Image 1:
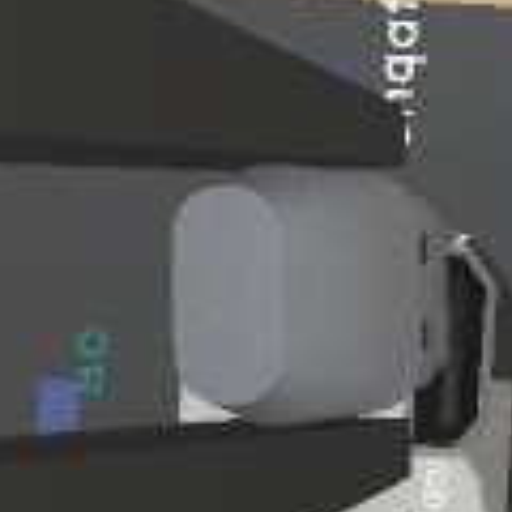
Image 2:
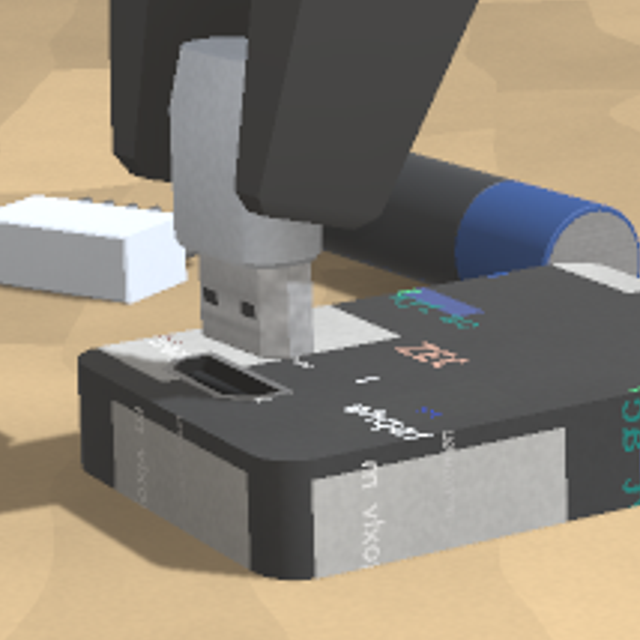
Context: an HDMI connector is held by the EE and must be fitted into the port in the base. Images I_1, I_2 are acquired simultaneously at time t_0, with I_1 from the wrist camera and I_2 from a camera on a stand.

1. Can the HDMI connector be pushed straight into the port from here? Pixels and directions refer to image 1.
Not yet. Turn the HDMI connector 5° clockwise, as seen from its rear end. Move the HDMI connector 4.6 mm down in the image. Then push it straight in.
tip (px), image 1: [418, 291]
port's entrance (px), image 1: [449, 351]
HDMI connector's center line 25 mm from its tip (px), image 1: [250, 294]
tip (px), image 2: [250, 343]
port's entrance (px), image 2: [220, 377]
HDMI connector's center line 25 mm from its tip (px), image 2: [241, 80]
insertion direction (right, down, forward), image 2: [0.04, 0.99, 0.16]
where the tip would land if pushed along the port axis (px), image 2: [252, 387]
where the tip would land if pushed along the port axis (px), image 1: [442, 291]
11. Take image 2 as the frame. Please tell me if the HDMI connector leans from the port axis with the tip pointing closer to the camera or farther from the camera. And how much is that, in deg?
0°
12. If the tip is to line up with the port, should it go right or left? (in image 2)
left
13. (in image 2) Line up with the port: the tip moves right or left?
left
